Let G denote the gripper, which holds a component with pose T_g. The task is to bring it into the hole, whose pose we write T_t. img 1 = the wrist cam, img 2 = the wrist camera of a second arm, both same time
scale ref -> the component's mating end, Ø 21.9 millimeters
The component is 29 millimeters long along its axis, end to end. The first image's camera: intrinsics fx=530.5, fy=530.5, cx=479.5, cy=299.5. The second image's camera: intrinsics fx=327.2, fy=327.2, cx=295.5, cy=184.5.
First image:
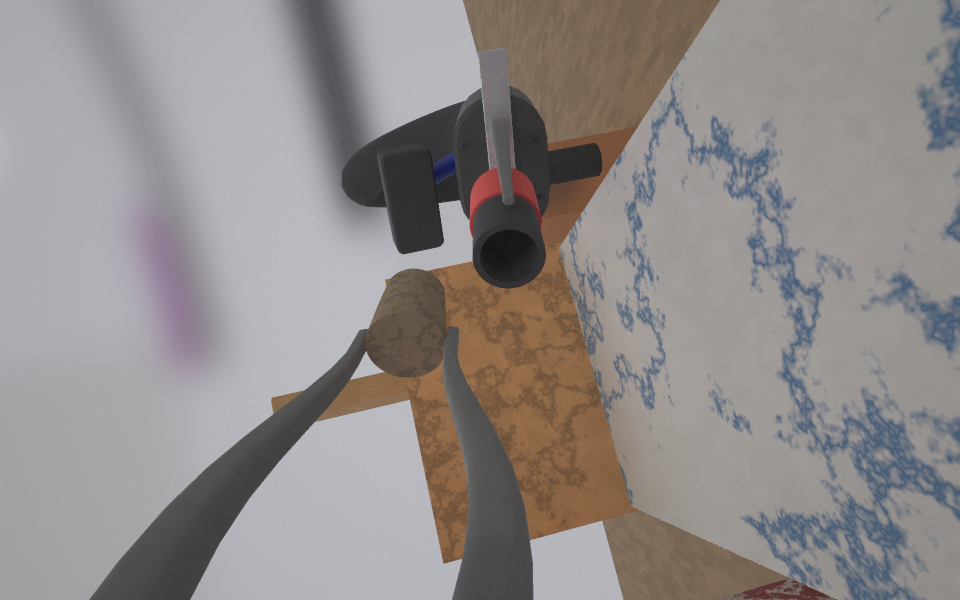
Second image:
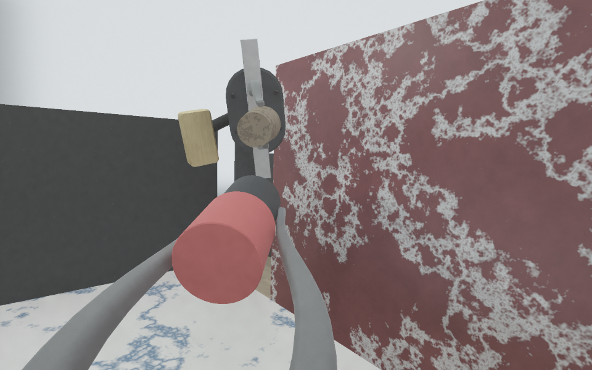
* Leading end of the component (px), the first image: [415, 294]
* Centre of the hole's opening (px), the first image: [509, 256]
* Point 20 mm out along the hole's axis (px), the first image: [512, 282]
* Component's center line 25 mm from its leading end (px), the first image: [407, 338]
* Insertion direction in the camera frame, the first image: [0.00, -0.52, 0.85]
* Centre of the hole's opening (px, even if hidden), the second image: [253, 201]
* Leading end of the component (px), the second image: [254, 130]
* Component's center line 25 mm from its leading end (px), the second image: [262, 124]
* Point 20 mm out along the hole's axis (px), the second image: [260, 189]
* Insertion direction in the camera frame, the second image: [-0.08, 0.30, -0.95]
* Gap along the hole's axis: 28.9 mm
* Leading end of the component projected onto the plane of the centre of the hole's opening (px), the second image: [242, 138]
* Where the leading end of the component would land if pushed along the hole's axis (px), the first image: [423, 255]

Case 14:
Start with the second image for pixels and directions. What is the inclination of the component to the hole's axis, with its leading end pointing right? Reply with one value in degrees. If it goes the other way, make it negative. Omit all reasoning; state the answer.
0

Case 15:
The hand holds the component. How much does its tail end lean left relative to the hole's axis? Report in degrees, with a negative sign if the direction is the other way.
0

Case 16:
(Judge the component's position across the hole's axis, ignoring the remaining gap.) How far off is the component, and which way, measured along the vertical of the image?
32.5 mm toward the top

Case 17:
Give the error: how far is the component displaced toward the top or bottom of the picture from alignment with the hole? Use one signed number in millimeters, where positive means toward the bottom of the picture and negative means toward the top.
-32.5 mm
